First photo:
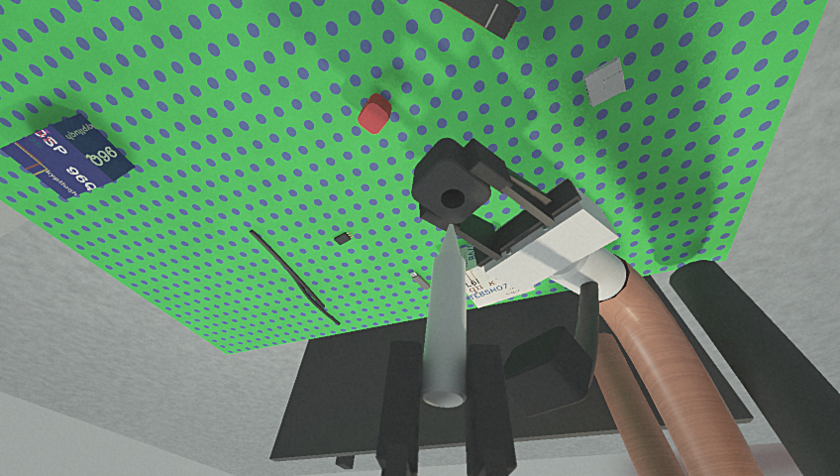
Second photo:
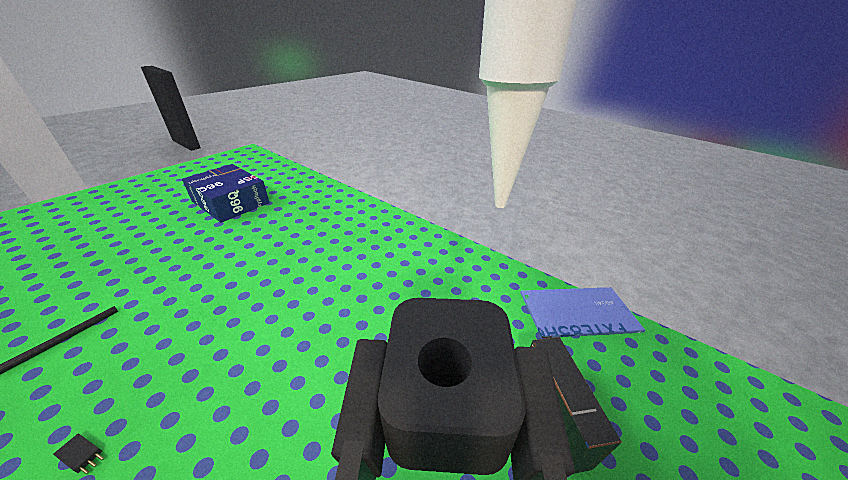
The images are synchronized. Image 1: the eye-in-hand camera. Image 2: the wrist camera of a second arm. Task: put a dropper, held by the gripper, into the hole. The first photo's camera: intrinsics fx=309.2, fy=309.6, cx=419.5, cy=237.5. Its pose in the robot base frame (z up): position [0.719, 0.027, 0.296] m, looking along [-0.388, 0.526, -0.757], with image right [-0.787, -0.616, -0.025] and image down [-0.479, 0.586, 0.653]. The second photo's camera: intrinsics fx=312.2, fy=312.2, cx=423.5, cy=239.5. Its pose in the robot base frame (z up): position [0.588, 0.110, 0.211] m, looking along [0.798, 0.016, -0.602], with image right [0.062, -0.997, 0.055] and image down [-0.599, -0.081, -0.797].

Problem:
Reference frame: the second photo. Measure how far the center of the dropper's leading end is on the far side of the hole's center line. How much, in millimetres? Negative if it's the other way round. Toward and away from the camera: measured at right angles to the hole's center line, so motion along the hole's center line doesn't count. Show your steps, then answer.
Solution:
The second photo: tip at (500, 205), hole at (444, 360)
The first photo: tip at (451, 225), hole at (452, 199)
Let g be the gap along the axis, d the offset away from the second photo's camera, and s the offset to the right in the second photo
s ≈ 9.4 mm
In the second photo it looks 33.8 mm out along the axis: 0.53 g + 0.84 d - 0.08 s = 33.8
In the first photo it looks 13.0 mm out along the axis: 0.59 g - 0.62 d - 0.51 s = 13.0
Solving: g = 44.1 mm, d = 13.3 mm
Answer: 13.3
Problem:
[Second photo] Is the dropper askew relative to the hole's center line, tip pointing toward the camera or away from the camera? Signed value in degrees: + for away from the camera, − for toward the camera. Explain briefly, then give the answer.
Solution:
If it were straight, the dropper would be seen about 60° from end-on
It's seen about 63° from end-on
Its tail end leans 63 - 60 = 3° away from the camera, so its tip points toward the camera
Answer: -3
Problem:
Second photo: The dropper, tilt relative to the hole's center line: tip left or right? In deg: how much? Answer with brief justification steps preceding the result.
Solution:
Tip at (500, 205)
30 mm back along its center line: (522, 51)
If it were straight, that would be at (524, 52)
The difference has a component of 1.6 px left
At about 6.02 px/mm, that's 1.6 / 6.02 = 0.3 mm
Its tail end leans asin(0.3 / 30) = 1° that way, so its tip points right
Answer: right, 1°
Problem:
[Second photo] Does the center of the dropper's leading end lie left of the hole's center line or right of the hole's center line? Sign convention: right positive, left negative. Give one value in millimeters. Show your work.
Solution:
Tip at (500, 205), hole at (444, 360)
Gap along the axis ≈ 43.9 mm
Pushed straight in, it lands at (480, 327)
Its miss has a component of 32.1 px right
Scale that way ≈ 3.41 px/mm
Offset = 32.1 / 3.41 = 9.4 mm
Answer: 9.4
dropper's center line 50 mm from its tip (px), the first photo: (446, 309)
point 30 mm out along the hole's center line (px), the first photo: (453, 230)
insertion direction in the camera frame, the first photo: [0.06, -0.69, 0.72]
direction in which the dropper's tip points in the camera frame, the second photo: [0.01, 0.83, 0.56]
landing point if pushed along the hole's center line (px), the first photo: (450, 177)
